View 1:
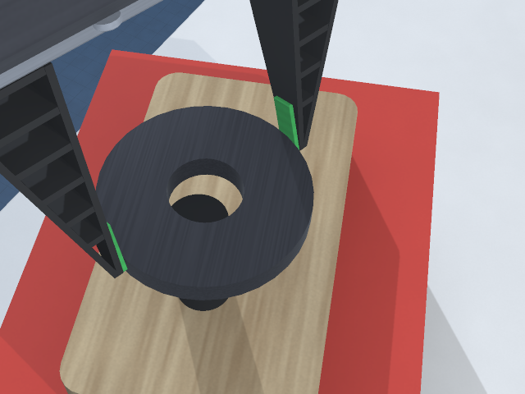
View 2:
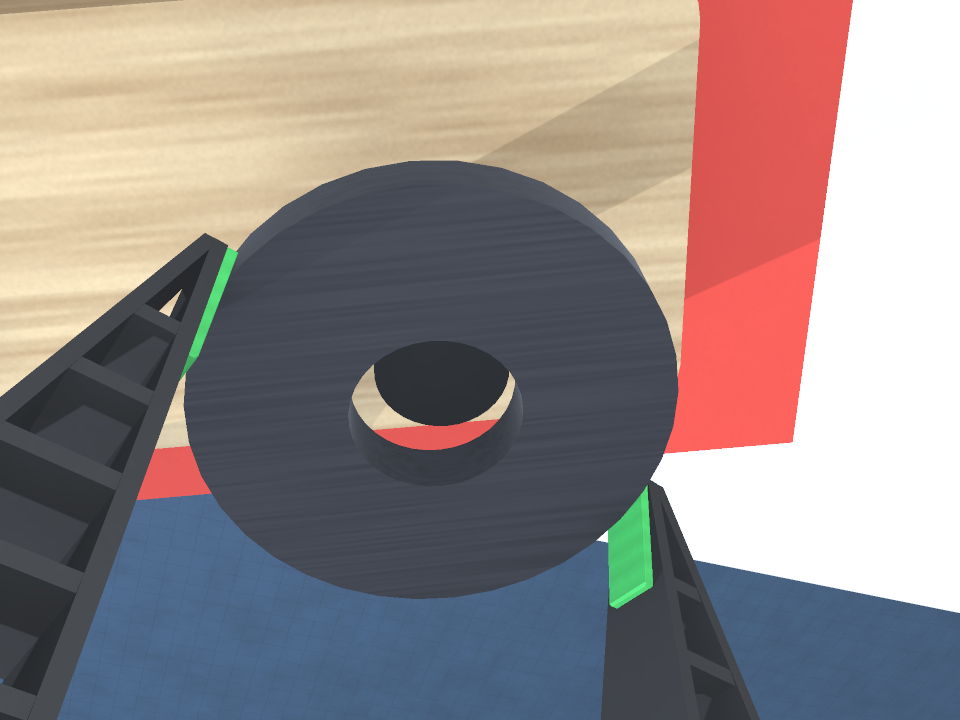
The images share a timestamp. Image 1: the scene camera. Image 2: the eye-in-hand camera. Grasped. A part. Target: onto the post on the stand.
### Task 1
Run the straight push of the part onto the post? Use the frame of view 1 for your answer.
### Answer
No. Swing the part's back end 2.3° farther from the camera, pivoting on its leading end. Move the part 2.4 mm left. Then guide it straight on.
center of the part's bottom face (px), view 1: (205, 205)
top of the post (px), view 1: (197, 219)
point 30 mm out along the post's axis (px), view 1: (189, 141)
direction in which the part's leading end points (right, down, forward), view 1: [-0.04, 0.55, 0.83]
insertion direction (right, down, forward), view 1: [-0.01, 0.58, 0.81]
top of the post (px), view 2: (442, 371)
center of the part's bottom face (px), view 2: (432, 382)
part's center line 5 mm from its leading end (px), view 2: (435, 407)
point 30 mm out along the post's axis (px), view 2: (453, 555)
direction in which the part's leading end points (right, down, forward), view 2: [-0.09, -0.51, 0.85]
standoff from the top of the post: 5.3 mm
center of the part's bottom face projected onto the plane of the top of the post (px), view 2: (431, 356)
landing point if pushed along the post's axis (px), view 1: (207, 217)
